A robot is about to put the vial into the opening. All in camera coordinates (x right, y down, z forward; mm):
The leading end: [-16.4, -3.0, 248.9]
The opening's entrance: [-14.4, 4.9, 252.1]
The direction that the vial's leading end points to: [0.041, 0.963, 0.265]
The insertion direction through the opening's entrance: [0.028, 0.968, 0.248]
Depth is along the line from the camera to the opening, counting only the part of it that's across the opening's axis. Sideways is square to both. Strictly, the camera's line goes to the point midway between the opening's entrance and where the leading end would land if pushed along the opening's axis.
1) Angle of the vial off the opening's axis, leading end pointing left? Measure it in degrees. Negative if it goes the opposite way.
-1

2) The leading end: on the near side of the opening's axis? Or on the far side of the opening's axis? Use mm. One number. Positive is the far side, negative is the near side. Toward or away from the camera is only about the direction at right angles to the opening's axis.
-1.0

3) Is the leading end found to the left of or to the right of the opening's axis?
left

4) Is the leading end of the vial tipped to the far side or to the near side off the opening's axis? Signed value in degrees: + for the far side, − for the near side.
1
